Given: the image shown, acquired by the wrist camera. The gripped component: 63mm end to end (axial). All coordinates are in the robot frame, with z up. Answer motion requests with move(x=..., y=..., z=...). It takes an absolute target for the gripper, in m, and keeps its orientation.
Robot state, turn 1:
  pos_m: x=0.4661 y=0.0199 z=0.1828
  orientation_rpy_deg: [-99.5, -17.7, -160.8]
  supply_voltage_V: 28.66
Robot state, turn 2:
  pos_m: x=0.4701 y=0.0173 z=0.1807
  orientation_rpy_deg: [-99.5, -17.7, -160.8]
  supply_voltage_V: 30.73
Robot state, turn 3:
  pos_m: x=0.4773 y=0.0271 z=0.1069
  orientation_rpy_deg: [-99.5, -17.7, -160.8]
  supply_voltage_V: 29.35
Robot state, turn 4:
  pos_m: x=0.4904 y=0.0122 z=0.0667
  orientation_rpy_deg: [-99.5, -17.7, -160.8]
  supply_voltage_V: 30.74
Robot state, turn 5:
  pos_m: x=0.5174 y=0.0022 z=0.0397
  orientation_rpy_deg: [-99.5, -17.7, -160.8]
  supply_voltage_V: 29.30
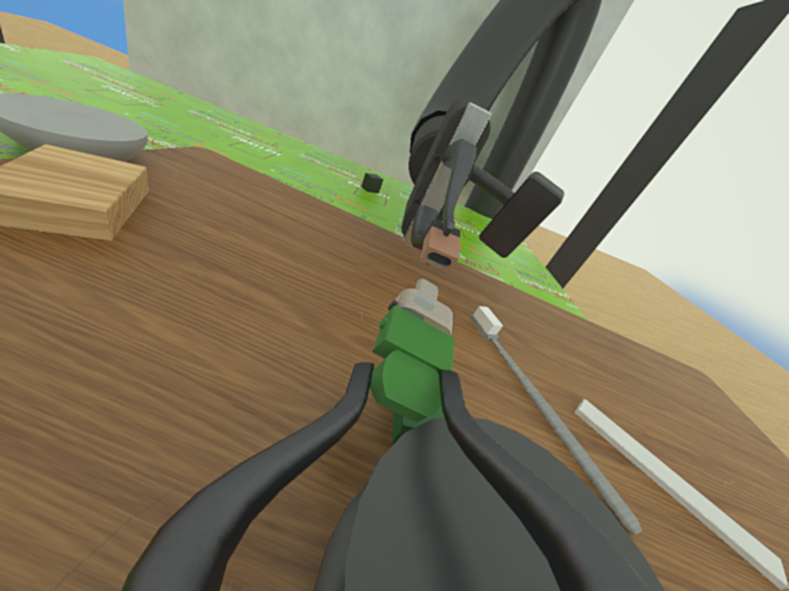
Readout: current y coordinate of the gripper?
0.0022 m
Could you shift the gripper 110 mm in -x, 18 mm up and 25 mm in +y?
move(x=0.4074, y=0.0272, z=0.0577)
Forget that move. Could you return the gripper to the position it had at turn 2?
move(x=0.4701, y=0.0173, z=0.1807)
